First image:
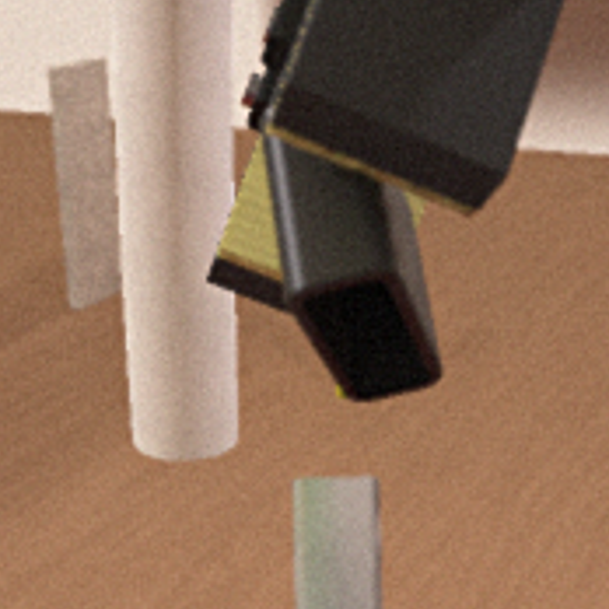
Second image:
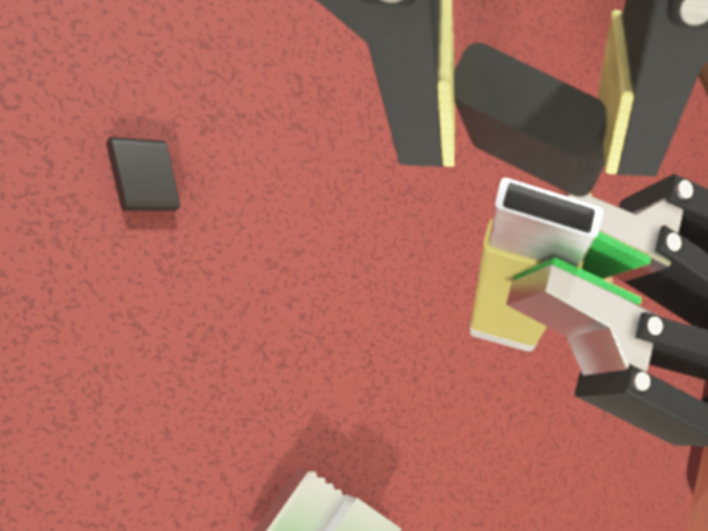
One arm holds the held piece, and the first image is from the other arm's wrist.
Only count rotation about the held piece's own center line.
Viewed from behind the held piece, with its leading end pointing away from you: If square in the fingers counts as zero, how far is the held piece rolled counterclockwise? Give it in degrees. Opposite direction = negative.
-27
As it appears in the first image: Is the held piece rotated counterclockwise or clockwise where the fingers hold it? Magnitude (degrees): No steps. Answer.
27 degrees counterclockwise
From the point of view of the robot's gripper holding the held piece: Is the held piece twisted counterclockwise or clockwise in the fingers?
Clockwise
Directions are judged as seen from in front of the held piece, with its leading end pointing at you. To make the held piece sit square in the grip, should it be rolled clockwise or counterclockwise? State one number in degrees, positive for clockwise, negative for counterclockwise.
27
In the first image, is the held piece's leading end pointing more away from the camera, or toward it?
Toward
